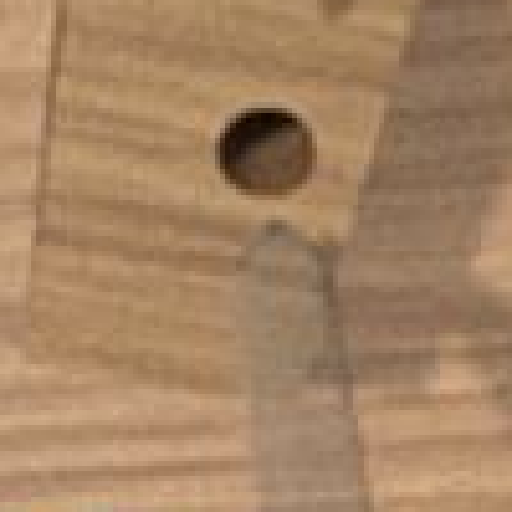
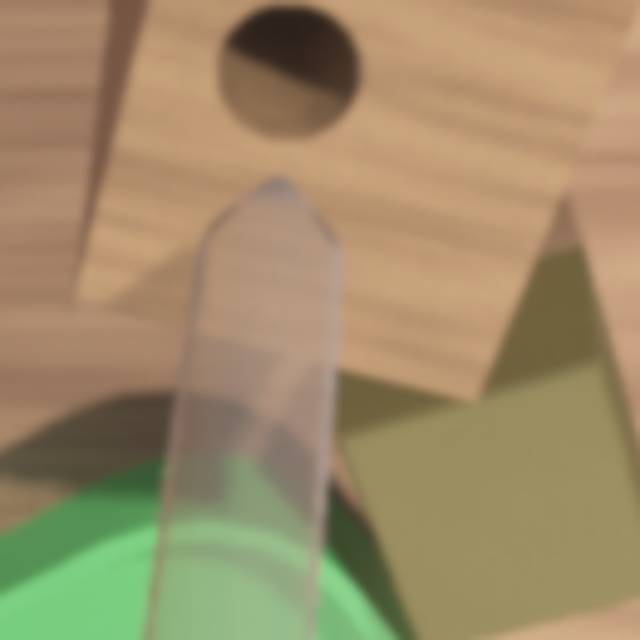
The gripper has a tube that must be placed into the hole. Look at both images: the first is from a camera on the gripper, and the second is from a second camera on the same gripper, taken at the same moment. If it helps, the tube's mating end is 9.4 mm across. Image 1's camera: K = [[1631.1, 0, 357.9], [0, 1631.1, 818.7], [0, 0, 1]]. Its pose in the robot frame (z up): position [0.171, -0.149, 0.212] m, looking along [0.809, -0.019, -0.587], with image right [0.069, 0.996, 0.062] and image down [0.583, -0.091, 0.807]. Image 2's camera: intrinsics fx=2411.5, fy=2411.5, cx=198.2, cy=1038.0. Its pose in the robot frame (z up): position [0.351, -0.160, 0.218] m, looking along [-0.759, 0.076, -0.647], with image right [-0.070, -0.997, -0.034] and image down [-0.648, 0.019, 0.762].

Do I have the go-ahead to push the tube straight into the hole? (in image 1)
Not yet. Swing the tube's back end 2.8° left, pivoting on its tip. Shift the tube 0.5 mm left and 0.7 mm away from the camera. Then guide it straight in.
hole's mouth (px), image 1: (266, 153)
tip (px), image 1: (275, 230)
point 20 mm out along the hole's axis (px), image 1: (272, 272)
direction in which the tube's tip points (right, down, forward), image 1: [-0.11, -0.79, 0.60]
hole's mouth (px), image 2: (288, 72)
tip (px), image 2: (278, 191)
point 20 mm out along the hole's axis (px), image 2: (285, 229)
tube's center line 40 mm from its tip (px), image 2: (233, 588)
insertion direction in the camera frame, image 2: [0.03, -0.76, 0.65]
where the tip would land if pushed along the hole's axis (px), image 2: (280, 82)
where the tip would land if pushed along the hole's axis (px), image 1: (271, 147)
